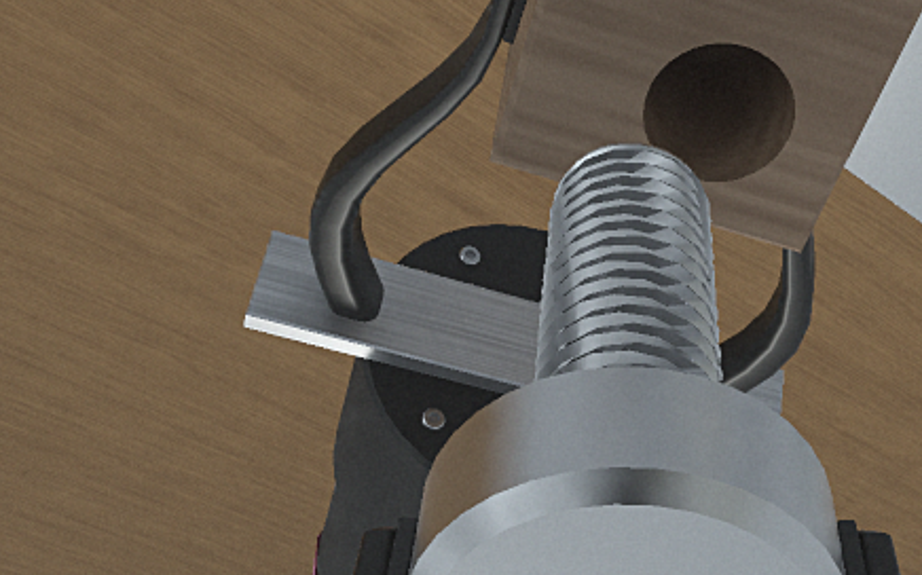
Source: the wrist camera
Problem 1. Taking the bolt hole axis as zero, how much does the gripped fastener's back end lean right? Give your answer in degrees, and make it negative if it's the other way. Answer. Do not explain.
0

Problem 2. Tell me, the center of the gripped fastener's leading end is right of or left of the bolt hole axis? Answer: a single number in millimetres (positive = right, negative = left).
-12.3

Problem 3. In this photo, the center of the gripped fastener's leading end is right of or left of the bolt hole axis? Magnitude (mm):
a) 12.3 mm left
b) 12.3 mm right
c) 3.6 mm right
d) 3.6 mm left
a

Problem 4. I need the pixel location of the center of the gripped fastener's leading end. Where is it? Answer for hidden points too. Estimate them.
(629, 209)

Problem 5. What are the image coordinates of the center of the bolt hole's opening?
(719, 115)

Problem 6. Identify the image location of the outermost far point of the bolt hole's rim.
(720, 181)

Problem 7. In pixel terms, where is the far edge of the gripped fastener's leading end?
(634, 269)

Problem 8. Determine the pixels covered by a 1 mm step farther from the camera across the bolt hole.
6.5

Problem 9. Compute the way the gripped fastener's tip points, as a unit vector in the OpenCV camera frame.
[0.01, -0.65, 0.76]

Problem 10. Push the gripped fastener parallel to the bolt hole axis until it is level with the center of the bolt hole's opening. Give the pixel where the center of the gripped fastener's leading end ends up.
(630, 115)

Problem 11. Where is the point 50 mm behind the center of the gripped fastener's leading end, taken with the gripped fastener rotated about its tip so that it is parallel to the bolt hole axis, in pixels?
(627, 483)

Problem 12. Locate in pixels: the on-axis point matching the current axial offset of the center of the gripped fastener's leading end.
(728, 208)
